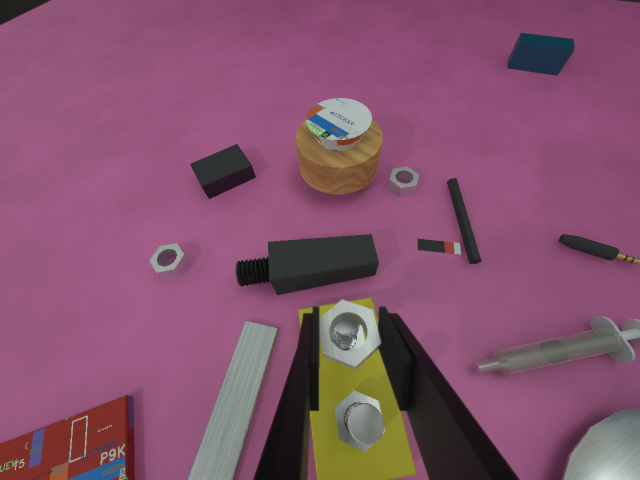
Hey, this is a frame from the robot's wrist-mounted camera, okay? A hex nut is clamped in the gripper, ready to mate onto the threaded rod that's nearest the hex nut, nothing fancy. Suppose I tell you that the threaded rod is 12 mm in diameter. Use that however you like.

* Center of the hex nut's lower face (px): (348, 337)
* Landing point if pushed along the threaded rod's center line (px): (348, 339)
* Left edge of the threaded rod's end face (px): (330, 318)
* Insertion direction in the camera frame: [0.05, 0.51, 0.86]
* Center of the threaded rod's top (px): (345, 318)
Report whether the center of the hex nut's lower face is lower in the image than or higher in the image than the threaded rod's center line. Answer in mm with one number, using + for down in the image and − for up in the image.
7.6
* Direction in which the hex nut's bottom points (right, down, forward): [0.10, 0.51, 0.85]
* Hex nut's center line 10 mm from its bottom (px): (348, 331)
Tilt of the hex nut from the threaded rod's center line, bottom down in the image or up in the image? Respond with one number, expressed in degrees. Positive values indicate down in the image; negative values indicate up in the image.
0
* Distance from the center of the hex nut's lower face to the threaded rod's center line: 7.7 mm
